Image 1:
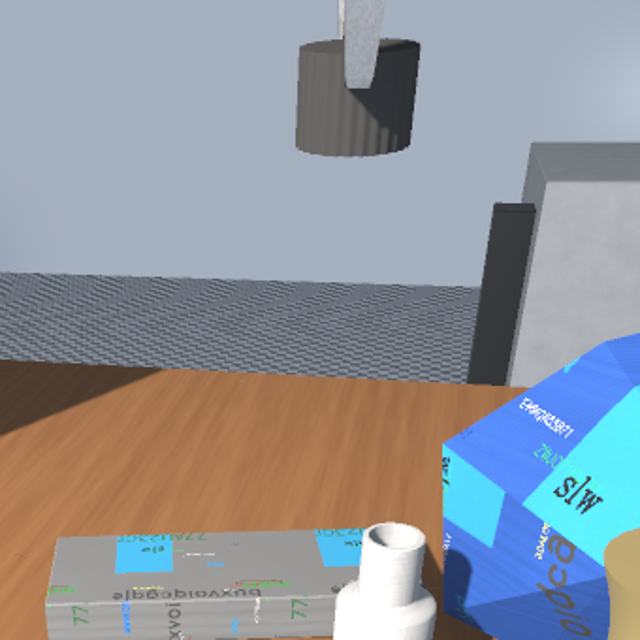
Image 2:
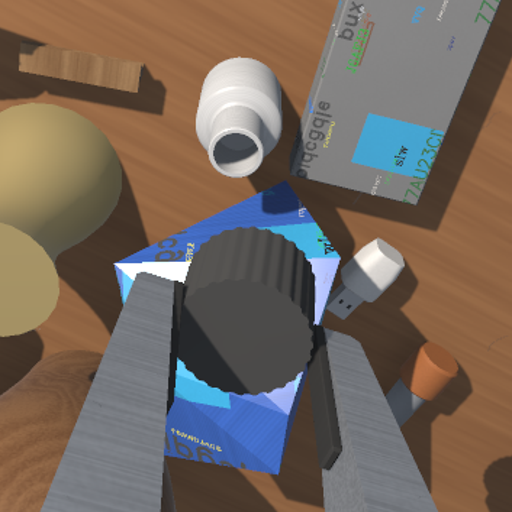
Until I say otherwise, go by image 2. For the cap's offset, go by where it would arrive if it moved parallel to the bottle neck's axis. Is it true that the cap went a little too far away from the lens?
No
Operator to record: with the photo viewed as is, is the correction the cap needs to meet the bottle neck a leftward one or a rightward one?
Leftward
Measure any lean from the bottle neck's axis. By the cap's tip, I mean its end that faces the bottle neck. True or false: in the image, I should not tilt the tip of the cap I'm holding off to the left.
False
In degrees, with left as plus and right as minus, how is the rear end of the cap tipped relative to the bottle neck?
+4.0°
